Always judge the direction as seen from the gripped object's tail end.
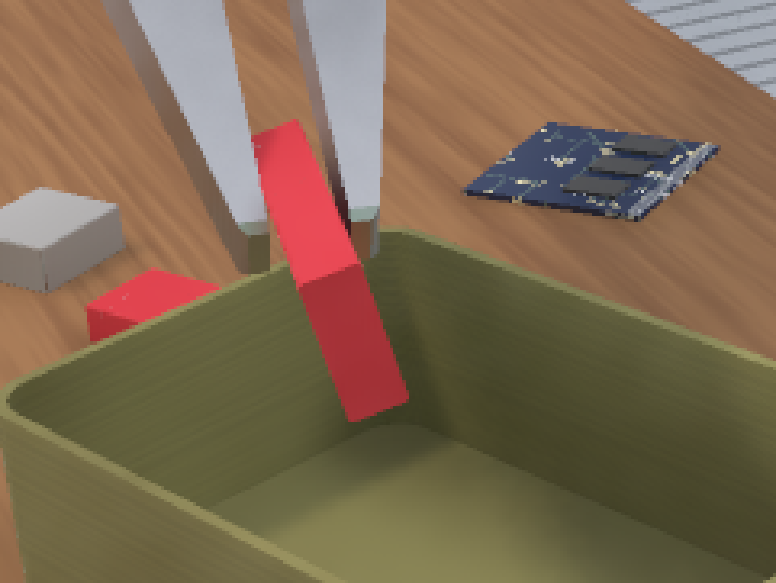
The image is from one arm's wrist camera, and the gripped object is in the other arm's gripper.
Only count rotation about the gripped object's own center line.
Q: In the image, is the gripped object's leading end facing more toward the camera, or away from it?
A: toward

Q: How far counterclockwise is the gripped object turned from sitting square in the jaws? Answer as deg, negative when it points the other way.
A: -15
